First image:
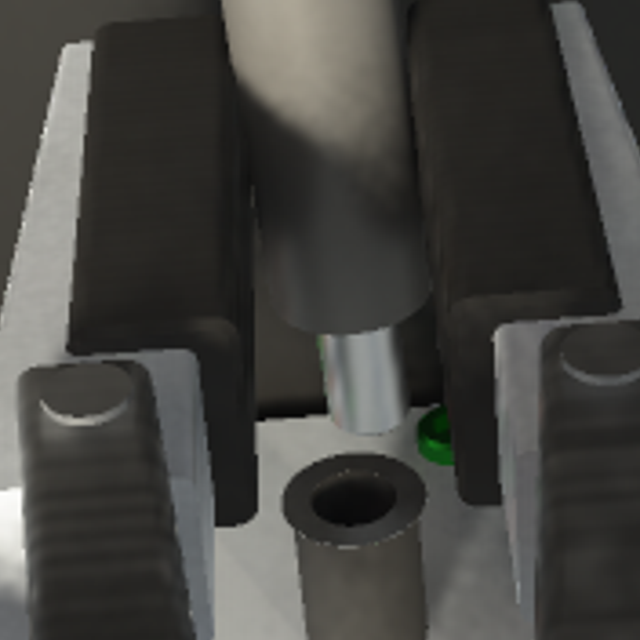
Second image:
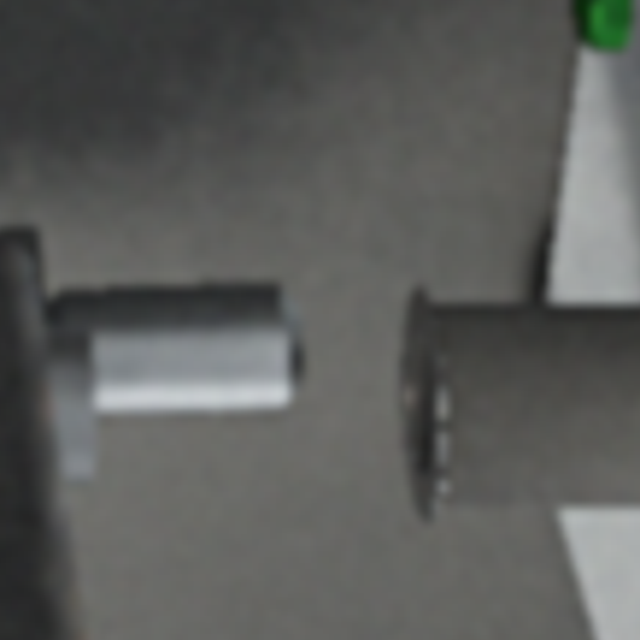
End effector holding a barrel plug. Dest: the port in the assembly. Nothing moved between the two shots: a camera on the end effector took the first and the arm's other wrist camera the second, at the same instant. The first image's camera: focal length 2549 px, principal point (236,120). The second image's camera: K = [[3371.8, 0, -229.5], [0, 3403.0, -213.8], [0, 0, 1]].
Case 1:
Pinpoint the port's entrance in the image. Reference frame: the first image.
(353,498)
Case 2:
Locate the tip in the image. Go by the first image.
(371,419)
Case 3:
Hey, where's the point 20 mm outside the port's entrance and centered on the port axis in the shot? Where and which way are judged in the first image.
(328,256)
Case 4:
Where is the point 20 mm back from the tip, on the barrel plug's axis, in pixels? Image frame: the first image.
(335,171)
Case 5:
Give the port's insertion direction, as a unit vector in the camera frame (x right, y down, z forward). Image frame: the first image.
[0.10, 0.86, 0.51]
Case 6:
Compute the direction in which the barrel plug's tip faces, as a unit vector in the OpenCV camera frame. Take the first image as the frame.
[0.14, 0.85, 0.50]
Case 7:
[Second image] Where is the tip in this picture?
(298,344)
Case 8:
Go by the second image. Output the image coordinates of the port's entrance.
(422,404)
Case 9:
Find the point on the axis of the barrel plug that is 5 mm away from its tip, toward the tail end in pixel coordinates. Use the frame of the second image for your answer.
(181,348)
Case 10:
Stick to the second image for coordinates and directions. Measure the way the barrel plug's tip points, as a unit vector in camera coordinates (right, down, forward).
[1.00, -0.03, -0.02]
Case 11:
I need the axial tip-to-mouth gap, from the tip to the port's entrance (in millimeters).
5.2
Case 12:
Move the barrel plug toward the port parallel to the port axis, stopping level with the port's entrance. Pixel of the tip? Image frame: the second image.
(419,344)
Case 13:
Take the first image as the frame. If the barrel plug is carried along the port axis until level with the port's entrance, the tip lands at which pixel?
(376,479)
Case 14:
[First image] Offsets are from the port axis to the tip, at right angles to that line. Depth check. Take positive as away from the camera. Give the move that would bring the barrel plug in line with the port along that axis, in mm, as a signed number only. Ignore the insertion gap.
-1.9
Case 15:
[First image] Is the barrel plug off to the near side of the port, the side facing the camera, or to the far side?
far
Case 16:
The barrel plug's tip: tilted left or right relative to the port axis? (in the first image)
right
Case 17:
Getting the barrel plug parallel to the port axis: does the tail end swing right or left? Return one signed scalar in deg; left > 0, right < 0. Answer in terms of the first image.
-2
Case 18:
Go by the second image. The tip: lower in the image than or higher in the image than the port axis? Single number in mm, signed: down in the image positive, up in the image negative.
-2.5
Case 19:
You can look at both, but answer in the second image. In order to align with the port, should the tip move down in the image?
yes
